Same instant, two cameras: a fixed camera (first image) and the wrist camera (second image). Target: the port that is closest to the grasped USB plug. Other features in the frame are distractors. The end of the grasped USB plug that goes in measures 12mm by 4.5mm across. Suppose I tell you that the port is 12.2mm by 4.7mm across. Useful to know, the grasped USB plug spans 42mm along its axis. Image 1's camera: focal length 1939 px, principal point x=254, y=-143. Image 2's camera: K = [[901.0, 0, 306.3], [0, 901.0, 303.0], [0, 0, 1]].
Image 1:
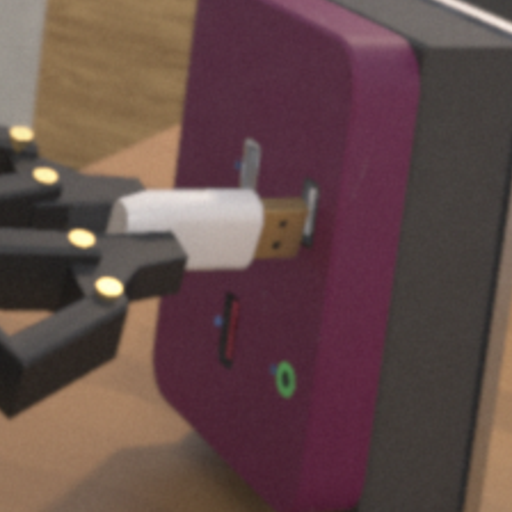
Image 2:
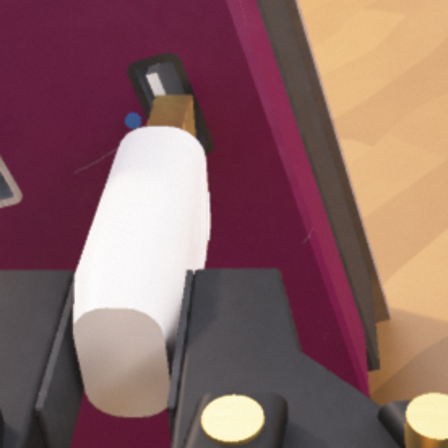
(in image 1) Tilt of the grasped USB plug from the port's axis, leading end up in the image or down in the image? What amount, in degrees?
Down, 1°

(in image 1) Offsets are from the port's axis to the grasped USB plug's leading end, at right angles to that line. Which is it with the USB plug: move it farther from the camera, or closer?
Move it closer to the camera, 1.3 mm.

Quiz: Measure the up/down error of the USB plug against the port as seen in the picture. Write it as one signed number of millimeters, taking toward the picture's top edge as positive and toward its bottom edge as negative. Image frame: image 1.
-2.9 mm

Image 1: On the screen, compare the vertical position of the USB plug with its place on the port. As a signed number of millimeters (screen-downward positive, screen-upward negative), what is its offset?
+2.9 mm

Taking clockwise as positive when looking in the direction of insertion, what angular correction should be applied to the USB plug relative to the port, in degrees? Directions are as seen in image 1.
-16°
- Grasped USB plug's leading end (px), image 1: x=299, y=227
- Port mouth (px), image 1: x=308, y=213
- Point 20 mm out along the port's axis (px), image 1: x=223, y=216
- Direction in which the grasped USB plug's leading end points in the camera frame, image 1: [0.88, 0.07, 0.47]
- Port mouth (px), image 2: x=171, y=109
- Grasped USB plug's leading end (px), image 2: x=178, y=138
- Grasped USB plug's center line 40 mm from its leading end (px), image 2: x=126, y=351
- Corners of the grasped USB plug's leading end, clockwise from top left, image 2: x=155, y=93, x=192, y=93, x=199, y=179, x=165, y=179
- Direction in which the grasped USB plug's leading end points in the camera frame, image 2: [0.01, -0.63, 0.78]
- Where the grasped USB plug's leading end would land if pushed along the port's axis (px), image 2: x=179, y=131
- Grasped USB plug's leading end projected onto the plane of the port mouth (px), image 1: x=305, y=227
